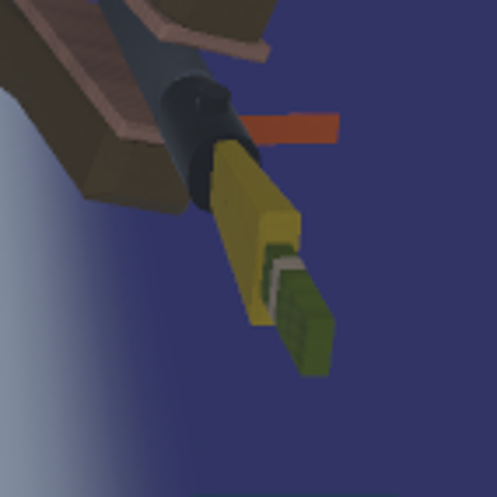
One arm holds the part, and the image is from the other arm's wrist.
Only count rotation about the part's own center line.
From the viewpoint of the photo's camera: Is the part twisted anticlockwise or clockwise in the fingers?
Anticlockwise
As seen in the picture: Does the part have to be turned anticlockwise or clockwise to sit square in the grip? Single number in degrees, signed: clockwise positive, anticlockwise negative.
18
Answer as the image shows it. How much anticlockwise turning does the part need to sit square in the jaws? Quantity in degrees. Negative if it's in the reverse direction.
-18
